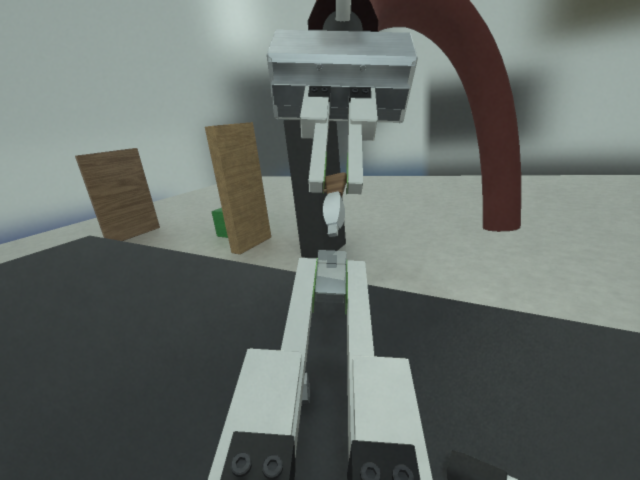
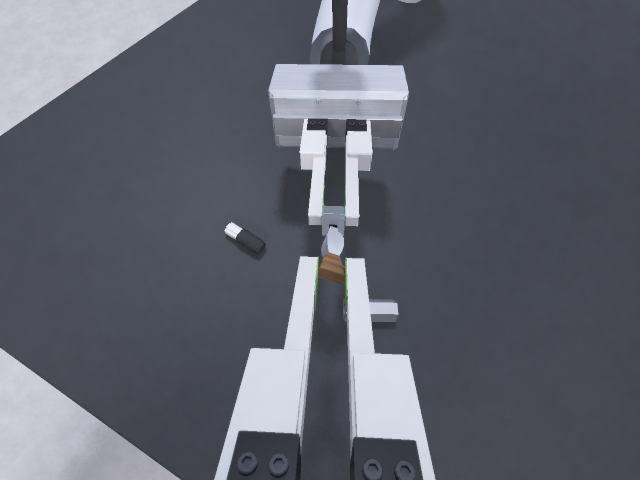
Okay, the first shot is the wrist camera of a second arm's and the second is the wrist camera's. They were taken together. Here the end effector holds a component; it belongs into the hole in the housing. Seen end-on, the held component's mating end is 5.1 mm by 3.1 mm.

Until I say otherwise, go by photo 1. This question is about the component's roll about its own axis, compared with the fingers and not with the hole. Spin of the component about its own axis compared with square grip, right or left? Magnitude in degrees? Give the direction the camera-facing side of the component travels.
Can't tell exactly from this view: somewhere between 29° left and 4° right. A closer look or another angle would help.
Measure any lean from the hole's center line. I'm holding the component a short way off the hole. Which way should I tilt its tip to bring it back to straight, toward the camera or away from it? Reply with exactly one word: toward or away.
away
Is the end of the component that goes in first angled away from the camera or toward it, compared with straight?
toward
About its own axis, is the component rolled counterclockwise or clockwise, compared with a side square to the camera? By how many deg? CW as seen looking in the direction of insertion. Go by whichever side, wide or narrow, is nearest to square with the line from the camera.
Unclear from this view: probably between 28° clockwise and 23° counterclockwise. I'd look again from closer, or from another side.
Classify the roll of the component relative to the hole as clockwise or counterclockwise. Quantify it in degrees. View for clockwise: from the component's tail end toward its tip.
Hard to tell from this view: probably between 26° clockwise and 7° counterclockwise. A closer look or another angle would help.
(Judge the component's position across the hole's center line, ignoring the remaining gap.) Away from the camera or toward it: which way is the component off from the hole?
toward
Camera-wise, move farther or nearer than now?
Farther
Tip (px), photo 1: [332, 234]
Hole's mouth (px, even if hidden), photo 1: [332, 256]
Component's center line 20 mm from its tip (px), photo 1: [334, 208]
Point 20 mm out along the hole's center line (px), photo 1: [333, 225]
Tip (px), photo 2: [333, 229]
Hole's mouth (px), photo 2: [333, 227]
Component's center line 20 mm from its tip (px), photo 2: [332, 247]
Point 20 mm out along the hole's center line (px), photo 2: [332, 240]
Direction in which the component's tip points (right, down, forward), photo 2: [0.06, -0.54, 0.84]
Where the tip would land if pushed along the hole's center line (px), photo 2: [333, 222]
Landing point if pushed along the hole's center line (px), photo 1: [331, 253]
